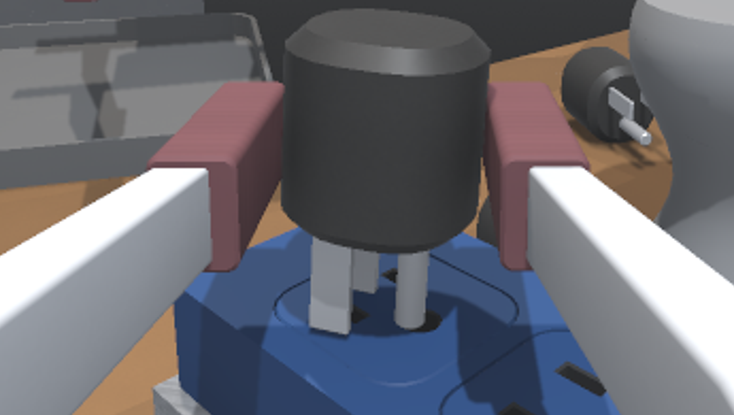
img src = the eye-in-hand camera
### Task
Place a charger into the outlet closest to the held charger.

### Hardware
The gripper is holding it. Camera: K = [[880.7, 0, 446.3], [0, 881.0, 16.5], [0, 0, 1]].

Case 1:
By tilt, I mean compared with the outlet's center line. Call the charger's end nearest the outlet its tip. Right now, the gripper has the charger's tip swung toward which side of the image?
Left
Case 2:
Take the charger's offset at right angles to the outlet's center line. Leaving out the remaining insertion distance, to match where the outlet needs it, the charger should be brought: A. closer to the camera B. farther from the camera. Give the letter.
B
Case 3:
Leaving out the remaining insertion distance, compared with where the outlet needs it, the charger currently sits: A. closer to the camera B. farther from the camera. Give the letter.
A
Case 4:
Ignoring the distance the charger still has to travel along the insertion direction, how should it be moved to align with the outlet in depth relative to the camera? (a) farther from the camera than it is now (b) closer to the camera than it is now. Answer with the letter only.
a
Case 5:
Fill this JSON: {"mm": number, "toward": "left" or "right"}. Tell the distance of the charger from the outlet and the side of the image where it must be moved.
{"mm": 3.5, "toward": "right"}
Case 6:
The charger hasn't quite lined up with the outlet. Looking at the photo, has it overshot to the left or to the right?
It has overshot to the left.
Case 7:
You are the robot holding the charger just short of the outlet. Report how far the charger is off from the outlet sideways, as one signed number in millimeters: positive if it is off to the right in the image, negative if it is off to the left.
-3.5 mm
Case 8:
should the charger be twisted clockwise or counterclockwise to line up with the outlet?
clockwise
